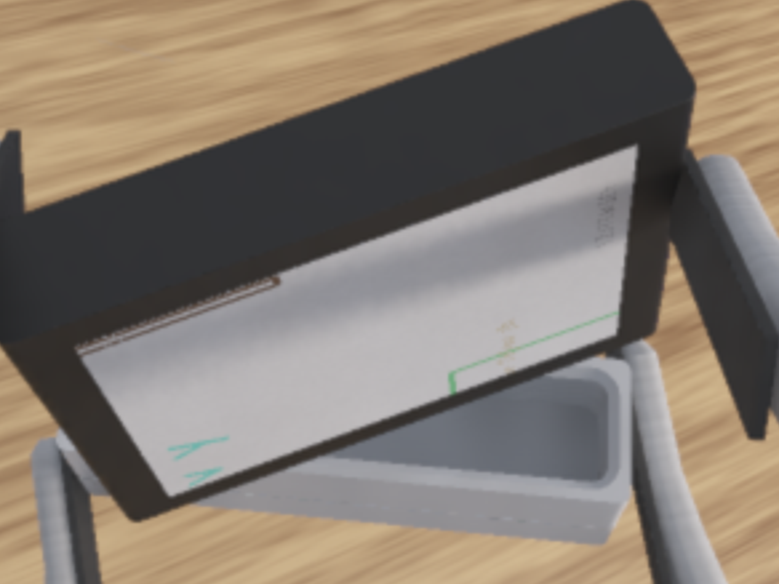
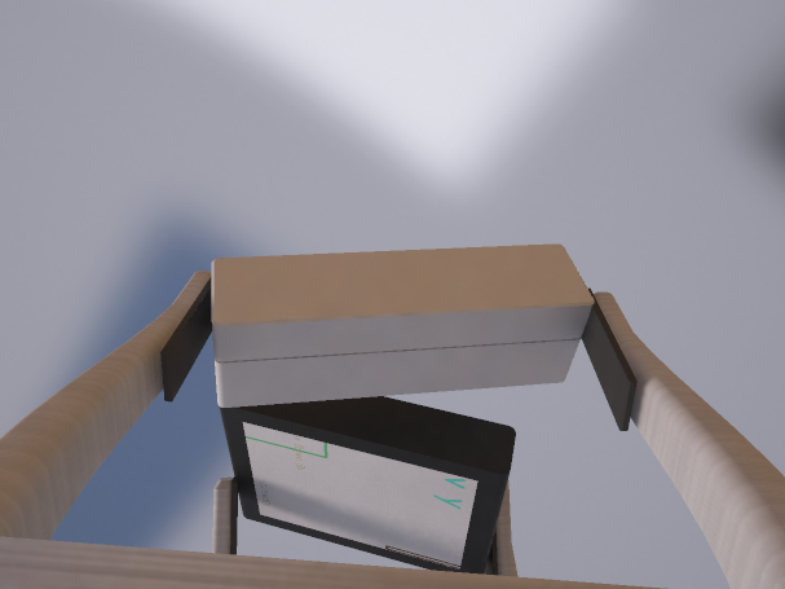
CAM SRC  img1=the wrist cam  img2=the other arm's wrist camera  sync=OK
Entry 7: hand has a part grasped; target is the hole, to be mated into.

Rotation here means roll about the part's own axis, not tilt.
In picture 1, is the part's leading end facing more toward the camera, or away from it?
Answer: Away
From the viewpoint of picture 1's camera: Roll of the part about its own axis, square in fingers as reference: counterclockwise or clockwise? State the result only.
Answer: Counterclockwise
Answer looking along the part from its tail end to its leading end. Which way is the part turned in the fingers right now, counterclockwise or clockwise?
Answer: Counterclockwise
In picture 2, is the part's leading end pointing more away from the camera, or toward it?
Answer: Toward
